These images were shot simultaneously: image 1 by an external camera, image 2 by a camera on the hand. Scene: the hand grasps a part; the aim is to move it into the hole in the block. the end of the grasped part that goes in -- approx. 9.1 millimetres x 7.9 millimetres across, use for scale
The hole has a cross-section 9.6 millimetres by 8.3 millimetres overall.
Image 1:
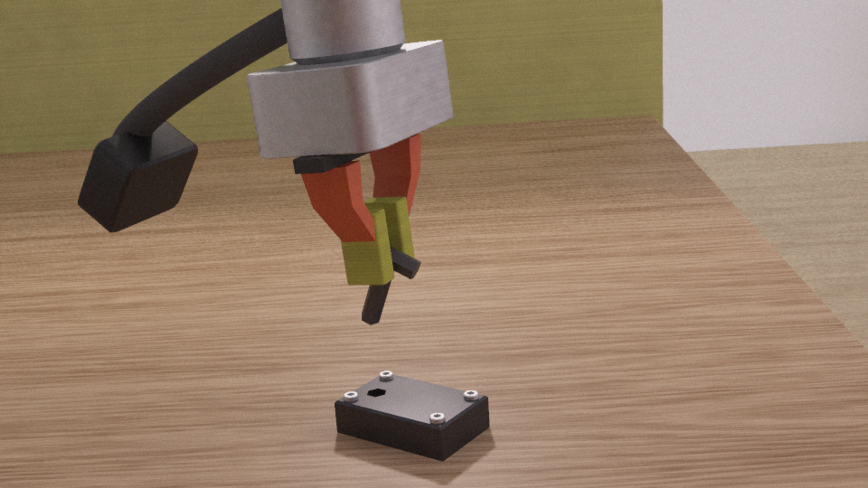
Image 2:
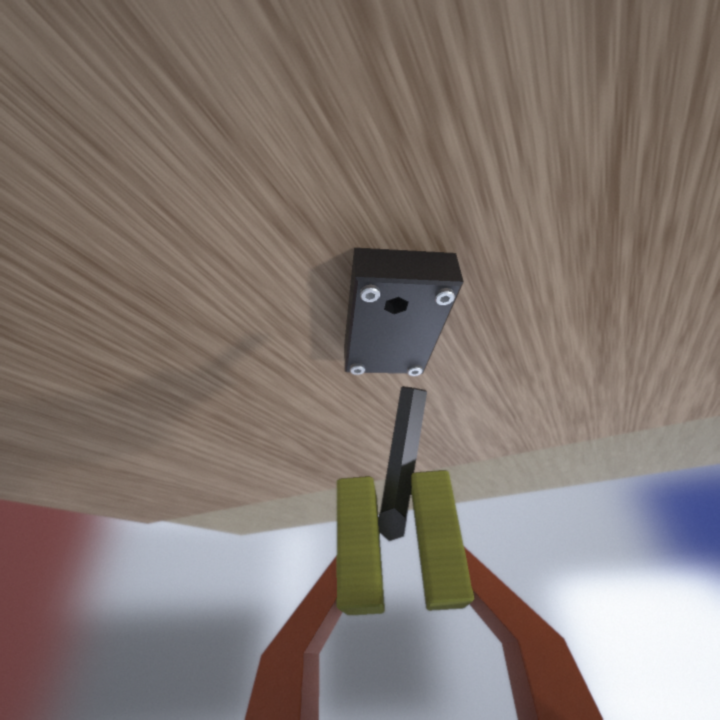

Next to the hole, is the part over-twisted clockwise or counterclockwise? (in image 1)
counterclockwise
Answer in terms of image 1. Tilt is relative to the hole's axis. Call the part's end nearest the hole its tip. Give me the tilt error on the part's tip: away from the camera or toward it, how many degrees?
Away from the camera, 26°
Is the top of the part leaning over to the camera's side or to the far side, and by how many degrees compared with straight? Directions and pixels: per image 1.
To the camera's side, 26 degrees.
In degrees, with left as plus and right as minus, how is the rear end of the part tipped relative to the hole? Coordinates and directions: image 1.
-15°
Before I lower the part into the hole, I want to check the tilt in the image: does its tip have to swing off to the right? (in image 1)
Yes
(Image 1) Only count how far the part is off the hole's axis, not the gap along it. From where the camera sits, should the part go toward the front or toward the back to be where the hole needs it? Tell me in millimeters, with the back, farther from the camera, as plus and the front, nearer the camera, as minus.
-2.7 mm
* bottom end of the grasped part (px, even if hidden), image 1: (370, 318)
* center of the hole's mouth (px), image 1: (376, 392)
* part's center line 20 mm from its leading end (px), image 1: (379, 287)
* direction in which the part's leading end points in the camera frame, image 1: [-0.23, 0.73, 0.64]
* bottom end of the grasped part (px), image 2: (414, 388)
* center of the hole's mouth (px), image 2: (396, 305)
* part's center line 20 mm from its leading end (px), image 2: (403, 454)
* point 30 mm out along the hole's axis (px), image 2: (404, 377)
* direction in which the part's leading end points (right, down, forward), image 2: [0.18, -0.98, 0.11]
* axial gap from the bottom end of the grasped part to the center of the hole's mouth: 34.9 mm
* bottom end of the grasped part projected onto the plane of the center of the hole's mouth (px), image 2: (402, 302)
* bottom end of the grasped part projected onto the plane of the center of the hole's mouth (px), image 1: (376, 390)
